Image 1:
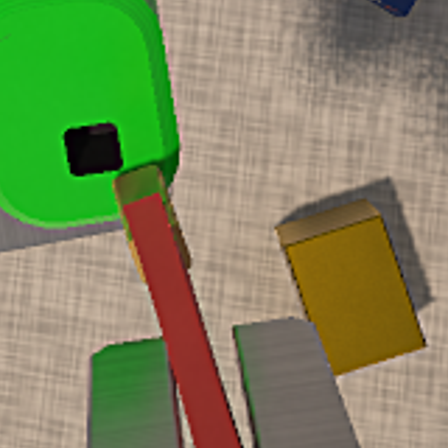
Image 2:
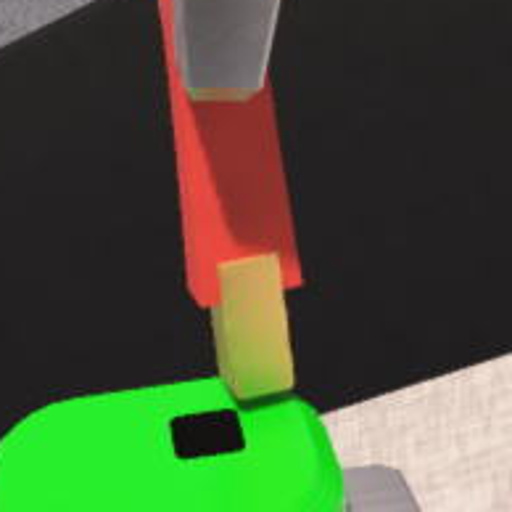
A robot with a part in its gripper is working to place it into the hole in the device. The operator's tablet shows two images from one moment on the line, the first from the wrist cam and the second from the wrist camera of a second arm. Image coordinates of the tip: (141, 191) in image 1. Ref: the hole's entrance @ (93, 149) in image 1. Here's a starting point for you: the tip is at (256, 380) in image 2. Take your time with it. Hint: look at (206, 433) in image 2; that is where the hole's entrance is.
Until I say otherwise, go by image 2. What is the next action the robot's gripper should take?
Swing the part's rear end 6 degrees towards the camera, pivoting on its tip. Twist it 10 degrees clockwise, as seen from its rear end. Move the part 4.2 mm left and 4.2 mm towards the camera. Then slide it straight in.
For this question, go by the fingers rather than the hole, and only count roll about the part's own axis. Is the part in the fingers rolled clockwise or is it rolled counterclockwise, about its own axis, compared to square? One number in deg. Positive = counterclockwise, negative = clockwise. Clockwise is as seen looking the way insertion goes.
10
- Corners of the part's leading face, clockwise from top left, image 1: (109, 179), (156, 161), (172, 202), (125, 220)
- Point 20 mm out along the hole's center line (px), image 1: (99, 276)
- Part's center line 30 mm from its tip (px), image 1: (207, 405)
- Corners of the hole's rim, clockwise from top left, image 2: (167, 416), (236, 406), (247, 450), (175, 461)
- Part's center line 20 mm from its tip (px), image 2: (224, 128)
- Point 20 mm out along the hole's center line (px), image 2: (173, 184)
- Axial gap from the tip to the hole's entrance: 1.1 mm
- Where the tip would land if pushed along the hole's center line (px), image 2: (258, 393)
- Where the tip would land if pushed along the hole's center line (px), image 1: (140, 184)
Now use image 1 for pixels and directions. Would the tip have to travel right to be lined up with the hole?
No
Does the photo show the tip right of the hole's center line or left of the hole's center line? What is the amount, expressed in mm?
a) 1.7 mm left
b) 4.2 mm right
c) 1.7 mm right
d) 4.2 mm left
b
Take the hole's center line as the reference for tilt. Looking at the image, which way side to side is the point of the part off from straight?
Left
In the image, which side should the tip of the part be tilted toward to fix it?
Right
